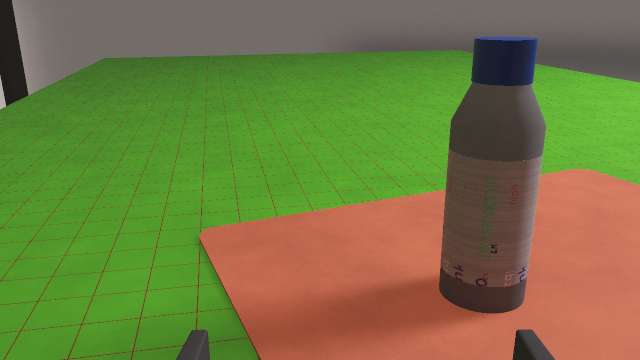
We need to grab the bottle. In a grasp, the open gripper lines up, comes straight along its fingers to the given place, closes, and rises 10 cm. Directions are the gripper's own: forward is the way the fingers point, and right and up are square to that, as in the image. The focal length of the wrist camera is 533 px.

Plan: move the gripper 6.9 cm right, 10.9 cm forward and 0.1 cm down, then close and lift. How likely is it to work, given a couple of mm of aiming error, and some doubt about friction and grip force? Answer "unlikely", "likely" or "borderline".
unlikely
